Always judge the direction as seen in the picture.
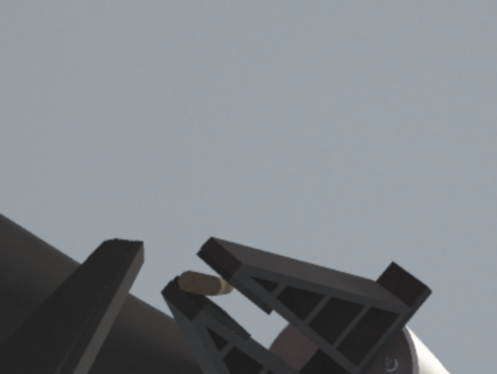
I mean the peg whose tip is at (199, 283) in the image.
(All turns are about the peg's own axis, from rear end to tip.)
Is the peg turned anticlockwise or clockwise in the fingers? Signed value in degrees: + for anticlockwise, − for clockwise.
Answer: +27.9
